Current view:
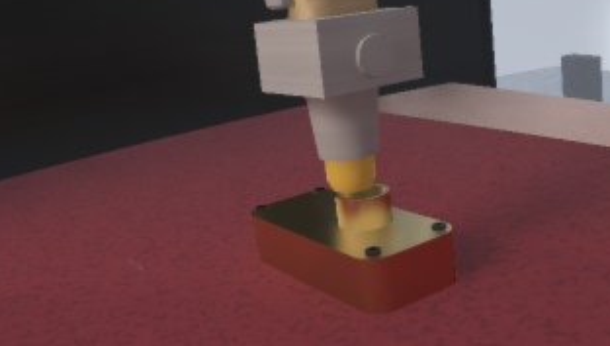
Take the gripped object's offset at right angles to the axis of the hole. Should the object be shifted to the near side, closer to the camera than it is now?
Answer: No
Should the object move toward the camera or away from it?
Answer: away
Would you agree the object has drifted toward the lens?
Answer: Yes
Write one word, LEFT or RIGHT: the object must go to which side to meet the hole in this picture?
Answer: RIGHT
